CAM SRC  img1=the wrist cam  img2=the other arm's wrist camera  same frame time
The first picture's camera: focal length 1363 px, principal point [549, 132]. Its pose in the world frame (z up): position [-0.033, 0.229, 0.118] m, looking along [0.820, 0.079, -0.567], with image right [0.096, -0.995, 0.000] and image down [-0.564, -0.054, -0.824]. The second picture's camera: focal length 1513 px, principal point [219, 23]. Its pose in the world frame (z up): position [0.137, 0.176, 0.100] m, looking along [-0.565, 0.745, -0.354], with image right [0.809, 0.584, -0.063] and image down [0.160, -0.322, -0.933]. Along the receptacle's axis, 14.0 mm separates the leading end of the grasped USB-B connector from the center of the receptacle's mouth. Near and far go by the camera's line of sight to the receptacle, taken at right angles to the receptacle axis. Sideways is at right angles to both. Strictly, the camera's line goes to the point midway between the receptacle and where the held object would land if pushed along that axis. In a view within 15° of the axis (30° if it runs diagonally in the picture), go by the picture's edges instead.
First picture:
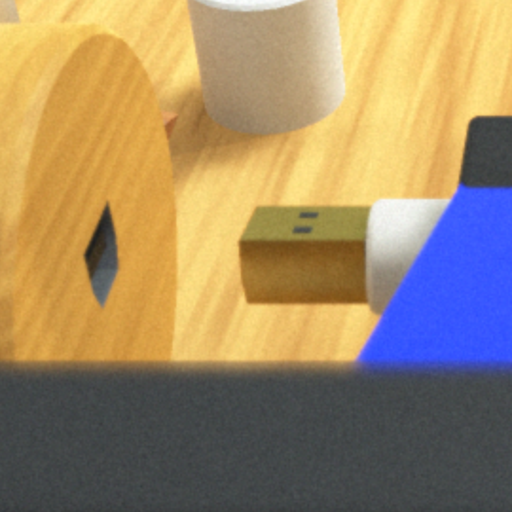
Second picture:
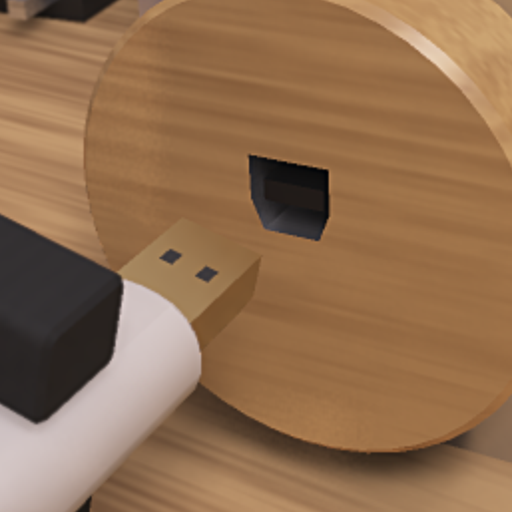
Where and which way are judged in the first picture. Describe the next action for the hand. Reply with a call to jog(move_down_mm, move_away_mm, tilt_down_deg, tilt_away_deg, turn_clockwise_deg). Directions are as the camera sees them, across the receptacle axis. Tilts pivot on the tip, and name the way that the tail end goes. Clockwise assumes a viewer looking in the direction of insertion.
jog(0.1, -0.2, 0, 0, -14)
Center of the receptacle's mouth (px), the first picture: [103, 258]
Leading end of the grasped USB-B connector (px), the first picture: [249, 257]
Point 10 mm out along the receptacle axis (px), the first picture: [207, 258]
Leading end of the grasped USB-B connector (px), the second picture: [216, 268]
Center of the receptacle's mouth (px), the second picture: [289, 199]
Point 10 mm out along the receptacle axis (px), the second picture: [237, 246]
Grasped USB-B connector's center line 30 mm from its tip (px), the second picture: [4, 463]
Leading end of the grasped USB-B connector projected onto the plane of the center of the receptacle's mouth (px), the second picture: [291, 199]
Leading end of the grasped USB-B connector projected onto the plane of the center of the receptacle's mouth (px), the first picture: [104, 257]
